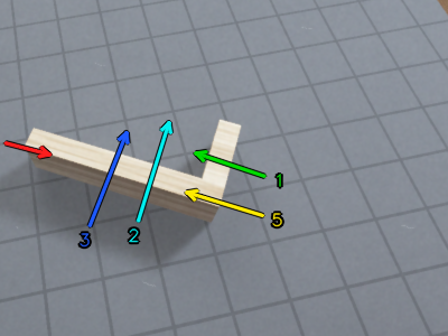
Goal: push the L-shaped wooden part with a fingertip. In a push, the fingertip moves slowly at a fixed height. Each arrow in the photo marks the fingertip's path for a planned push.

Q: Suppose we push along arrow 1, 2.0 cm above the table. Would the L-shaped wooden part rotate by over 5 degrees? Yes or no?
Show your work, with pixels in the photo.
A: The push goes from (264, 176) to (196, 153).
In the photo, it goes mostly left.
The center of mass is at (147, 172).
The push's line passes above the center of mass.
Pushing left, above the center of mass, turns it counterclockwise.
Answer: Yes
